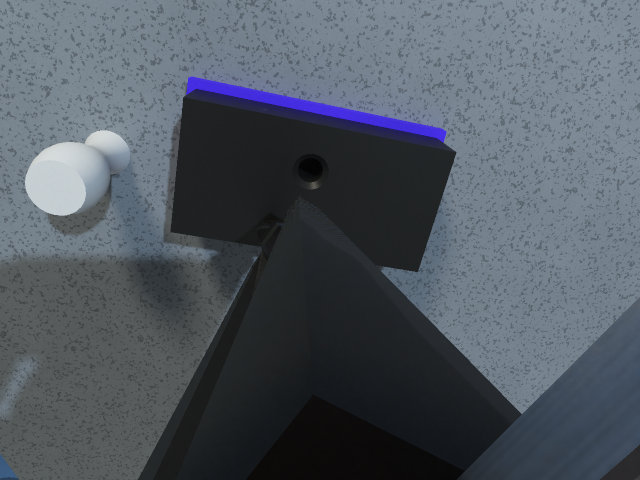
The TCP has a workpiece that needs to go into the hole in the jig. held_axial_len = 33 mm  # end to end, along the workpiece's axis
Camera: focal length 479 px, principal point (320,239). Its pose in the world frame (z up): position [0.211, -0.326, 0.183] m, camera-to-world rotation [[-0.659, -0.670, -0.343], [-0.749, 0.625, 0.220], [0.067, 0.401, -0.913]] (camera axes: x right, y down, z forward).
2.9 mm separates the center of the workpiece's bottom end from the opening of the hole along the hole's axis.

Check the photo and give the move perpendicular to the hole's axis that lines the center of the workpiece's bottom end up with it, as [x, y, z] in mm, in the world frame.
[5.1, -24.0, 0.0]
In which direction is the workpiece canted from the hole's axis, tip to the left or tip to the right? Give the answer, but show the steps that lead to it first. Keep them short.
Tip at (268,231)
10 mm back along its center line: (273,235)
If it were straight, that would be at (267,242)
The difference has a component of 6.1 px to the right
At about 3.13 px/mm, that's 6.1 / 3.13 = 1.9 mm
Its rear end leans asin(1.9 / 10) = 11° that way, so its tip points to the left
So: left
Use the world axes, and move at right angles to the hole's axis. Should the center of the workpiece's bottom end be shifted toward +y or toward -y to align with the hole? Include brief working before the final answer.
Move to the right ≈ 14.5 mm, along [-0.67, -0.75, 0.00]
Move away from the viewer ≈ -19.7 mm, along [-0.75, 0.67, 0.00]
y: 14.5 × -0.75 + -19.7 × 0.67 = -24.1 mm
So: -y
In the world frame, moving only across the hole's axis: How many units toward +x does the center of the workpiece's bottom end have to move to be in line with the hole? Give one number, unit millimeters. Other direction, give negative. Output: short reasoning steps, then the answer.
Move to the right ≈ 14.5 mm, along [-0.67, -0.75, 0.00]
Move away from the viewer ≈ -19.7 mm, along [-0.75, 0.67, 0.00]
x: 14.5 × -0.67 + -19.7 × -0.75 = 5.1 mm
So: 5.1
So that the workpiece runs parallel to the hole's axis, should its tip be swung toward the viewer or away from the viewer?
toward
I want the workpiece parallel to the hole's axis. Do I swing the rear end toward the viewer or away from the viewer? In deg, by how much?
15° away
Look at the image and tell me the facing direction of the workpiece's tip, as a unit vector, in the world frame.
[-0.05, 0.31, -0.95]
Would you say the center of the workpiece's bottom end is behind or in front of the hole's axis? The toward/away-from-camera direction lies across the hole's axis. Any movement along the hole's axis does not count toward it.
behind
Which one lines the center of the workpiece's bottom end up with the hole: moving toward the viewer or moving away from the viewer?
toward
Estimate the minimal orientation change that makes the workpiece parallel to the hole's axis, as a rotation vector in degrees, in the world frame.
[-18, -3, 0]
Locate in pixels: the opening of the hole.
(310,171)
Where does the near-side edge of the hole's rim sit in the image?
(310,159)
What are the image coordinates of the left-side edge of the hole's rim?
(298,172)
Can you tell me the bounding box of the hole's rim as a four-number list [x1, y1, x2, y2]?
[298, 159, 323, 183]
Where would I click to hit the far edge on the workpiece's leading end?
(269,242)
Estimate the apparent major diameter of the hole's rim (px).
25
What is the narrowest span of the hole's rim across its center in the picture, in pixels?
24
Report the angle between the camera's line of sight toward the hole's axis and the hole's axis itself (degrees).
16
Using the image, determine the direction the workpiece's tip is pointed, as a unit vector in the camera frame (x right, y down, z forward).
[-0.26, -0.15, 0.95]
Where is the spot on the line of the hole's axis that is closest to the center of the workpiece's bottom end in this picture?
(311,174)
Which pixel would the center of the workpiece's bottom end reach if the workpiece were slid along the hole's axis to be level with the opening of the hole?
(268,227)
